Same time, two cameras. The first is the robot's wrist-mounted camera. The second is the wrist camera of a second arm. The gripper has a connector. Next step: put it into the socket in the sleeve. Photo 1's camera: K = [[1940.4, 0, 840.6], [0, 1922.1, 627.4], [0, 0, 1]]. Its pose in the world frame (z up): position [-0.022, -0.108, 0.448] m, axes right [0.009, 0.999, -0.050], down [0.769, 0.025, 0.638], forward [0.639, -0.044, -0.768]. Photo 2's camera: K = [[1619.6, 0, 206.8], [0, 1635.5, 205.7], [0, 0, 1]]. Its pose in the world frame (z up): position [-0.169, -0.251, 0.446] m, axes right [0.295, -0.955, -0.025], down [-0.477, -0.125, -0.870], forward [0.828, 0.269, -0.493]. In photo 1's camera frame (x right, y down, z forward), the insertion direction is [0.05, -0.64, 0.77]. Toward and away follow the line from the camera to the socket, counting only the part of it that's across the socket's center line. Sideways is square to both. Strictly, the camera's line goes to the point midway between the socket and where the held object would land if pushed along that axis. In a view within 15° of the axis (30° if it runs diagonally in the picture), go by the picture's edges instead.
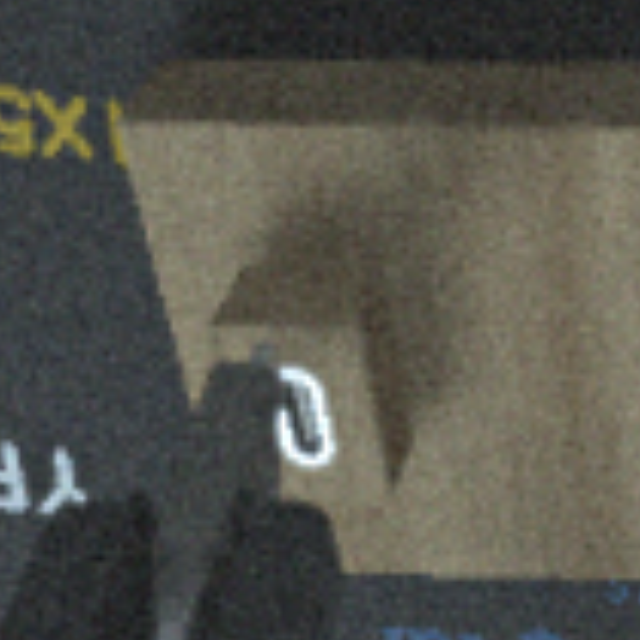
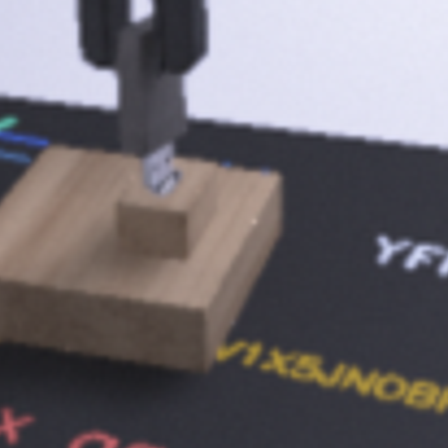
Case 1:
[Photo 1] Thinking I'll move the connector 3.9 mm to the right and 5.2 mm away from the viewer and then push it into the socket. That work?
Not yet. Tilt the connector's back end 5° to the left and 3° toward the viewer, pivoting on its leading end. Roll it 12° anticlockwise, as seen from its back end. Then make that move, and guide it straight in.

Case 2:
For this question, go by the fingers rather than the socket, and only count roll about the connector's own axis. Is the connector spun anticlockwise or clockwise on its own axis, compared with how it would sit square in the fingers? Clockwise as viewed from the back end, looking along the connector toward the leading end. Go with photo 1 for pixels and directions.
Clockwise

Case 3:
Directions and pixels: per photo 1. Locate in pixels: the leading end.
(267,379)

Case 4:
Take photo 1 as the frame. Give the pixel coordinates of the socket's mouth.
(301,417)

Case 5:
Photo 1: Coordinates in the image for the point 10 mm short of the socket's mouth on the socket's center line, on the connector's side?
(270,482)

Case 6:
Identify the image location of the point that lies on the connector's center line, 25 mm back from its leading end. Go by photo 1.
(197,577)

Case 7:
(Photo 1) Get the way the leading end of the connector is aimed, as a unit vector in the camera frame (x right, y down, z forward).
[0.00, -0.70, 0.71]

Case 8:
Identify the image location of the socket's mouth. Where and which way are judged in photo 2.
(166,182)

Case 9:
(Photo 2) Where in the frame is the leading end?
(157,179)

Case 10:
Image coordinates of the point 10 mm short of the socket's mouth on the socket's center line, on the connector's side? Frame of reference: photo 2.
(164,132)

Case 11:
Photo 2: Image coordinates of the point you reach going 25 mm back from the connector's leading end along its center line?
(149,43)

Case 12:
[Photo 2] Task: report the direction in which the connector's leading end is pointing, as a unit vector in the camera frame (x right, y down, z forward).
[0.04, 0.91, 0.41]

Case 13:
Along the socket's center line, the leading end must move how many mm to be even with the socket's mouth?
4.0 mm

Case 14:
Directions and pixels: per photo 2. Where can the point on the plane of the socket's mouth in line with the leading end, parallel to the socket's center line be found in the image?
(158,199)

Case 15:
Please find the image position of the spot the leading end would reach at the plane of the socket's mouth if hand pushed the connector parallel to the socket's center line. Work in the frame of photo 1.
(280,354)

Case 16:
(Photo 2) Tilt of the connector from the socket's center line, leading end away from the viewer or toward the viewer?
Toward

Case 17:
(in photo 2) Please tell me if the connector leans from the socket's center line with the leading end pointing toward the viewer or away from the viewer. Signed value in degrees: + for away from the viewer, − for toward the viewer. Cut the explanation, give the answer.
-5
